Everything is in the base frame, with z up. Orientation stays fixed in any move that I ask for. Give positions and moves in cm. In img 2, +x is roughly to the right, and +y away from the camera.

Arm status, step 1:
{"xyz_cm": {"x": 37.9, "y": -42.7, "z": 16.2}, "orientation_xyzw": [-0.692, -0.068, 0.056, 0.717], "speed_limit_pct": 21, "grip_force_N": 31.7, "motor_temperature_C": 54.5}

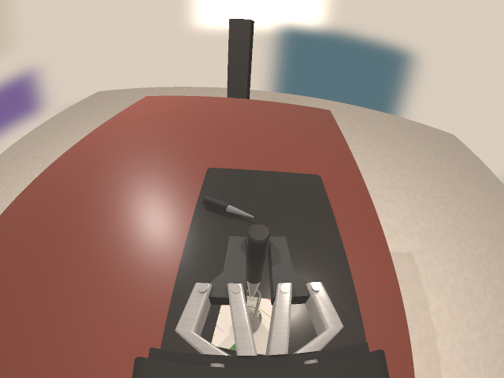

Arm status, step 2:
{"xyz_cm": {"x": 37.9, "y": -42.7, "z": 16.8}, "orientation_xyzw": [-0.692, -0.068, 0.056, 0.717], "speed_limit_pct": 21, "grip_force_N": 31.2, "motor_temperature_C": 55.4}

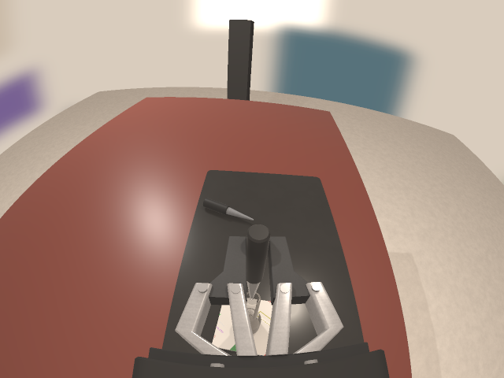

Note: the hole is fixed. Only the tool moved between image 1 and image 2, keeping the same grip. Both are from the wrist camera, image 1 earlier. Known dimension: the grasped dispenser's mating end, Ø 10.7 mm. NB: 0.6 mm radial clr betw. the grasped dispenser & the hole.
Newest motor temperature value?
55.4 C
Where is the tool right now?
{"x": 37.9, "y": -42.7, "z": 16.8}
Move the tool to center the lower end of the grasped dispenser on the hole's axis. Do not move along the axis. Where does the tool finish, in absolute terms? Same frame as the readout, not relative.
{"x": 38.0, "y": -42.3, "z": 16.8}
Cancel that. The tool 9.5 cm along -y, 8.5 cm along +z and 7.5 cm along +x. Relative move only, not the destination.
{"x": 7.5, "y": -9.5, "z": 8.5}
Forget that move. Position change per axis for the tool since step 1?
{"x": 0.0, "y": 0.0, "z": 0.6}
